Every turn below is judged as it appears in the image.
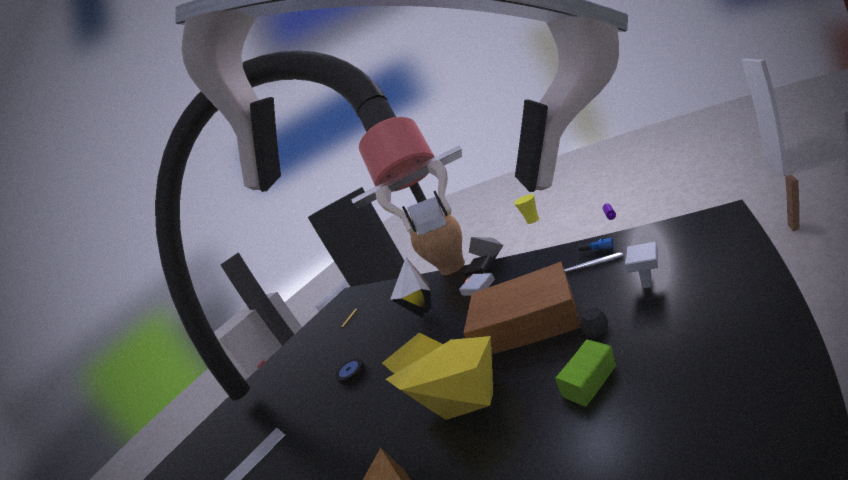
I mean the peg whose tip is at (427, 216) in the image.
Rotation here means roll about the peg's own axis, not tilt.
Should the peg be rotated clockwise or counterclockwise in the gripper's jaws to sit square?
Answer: counterclockwise
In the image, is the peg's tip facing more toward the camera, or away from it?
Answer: toward
